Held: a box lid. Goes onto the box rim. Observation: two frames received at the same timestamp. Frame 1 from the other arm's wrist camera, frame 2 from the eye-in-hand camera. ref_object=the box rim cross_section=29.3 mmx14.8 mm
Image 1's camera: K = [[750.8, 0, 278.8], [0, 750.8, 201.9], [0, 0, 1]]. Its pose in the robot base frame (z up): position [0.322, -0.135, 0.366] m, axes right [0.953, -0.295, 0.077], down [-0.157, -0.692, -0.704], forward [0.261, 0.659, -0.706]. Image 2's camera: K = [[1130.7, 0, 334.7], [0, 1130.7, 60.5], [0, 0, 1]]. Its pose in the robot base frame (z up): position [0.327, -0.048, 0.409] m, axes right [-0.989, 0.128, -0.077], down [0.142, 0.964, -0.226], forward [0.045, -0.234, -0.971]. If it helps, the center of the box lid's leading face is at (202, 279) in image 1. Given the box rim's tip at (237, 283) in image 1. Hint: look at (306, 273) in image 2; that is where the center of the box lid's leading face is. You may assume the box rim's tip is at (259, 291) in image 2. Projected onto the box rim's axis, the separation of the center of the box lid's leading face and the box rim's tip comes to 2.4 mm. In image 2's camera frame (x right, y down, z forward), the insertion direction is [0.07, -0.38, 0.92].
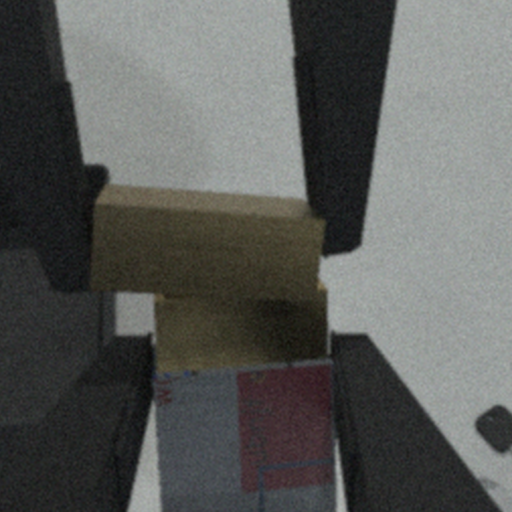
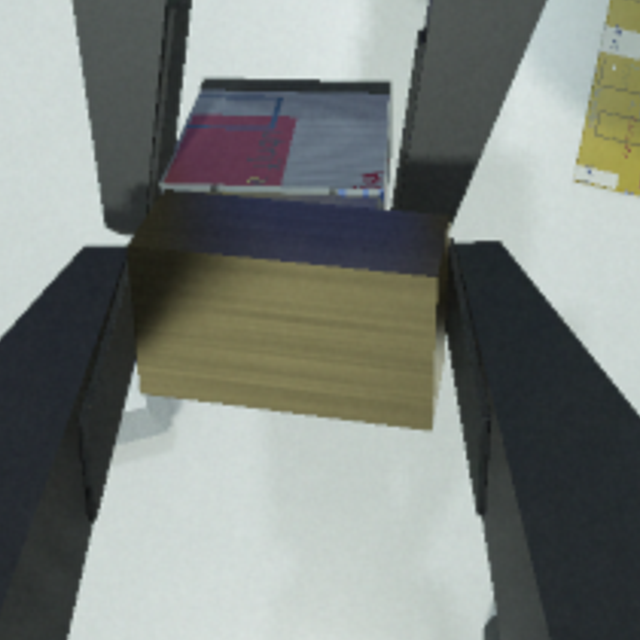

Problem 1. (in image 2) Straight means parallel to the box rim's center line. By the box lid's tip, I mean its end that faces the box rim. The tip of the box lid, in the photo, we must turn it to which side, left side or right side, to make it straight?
left

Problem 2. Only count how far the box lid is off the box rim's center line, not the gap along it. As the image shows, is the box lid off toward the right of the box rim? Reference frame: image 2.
Yes

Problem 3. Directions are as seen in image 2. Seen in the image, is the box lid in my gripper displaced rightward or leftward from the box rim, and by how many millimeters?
Rightward, 5.3 mm

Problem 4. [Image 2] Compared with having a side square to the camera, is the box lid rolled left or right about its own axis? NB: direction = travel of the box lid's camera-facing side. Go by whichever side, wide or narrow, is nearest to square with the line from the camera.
left

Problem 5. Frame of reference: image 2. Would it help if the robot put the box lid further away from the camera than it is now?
Yes

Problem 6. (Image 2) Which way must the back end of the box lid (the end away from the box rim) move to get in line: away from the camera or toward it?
Toward it

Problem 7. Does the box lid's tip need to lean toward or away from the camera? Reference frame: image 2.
It needs to lean away from the camera.
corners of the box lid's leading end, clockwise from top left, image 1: (101, 258), (294, 269), (316, 302), (89, 291)
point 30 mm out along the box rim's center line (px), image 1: (231, 112)
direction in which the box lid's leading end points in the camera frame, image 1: [-0.10, 0.98, 0.15]
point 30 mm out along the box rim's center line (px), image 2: (221, 455)
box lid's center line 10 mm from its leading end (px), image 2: (287, 320)
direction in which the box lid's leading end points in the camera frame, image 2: [0.20, -0.38, 0.91]
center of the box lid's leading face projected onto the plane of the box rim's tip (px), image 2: (308, 263)
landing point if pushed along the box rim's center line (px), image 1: (203, 293)

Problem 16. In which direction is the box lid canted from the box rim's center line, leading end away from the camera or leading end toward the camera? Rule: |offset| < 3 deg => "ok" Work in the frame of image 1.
ok
